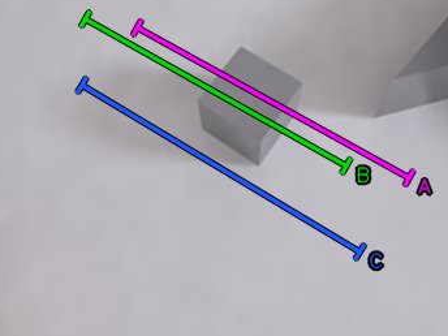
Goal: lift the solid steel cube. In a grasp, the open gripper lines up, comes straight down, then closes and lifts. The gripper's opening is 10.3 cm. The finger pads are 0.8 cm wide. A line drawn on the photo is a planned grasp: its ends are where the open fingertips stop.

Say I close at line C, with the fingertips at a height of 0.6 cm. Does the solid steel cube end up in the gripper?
No
